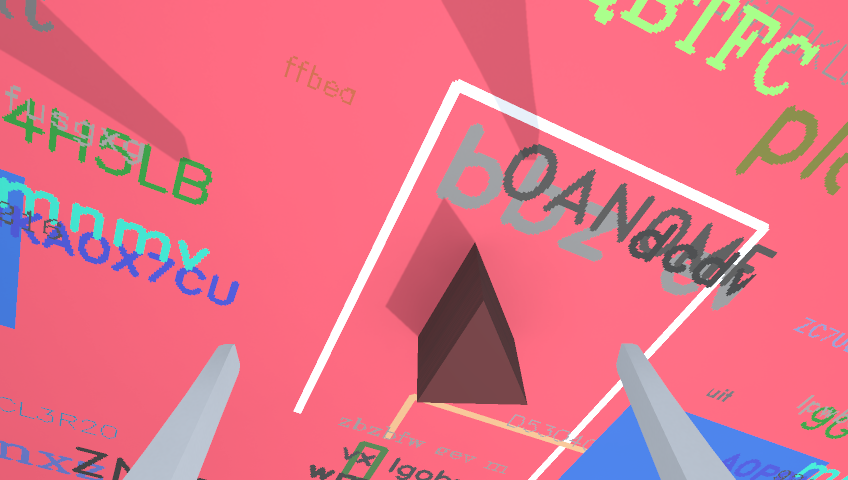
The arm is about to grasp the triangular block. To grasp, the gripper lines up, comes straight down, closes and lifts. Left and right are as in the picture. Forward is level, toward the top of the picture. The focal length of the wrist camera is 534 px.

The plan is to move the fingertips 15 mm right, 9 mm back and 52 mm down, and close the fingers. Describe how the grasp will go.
It's held firmly, and lifts cleanly.

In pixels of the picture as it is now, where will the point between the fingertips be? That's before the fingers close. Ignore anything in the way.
(470, 267)
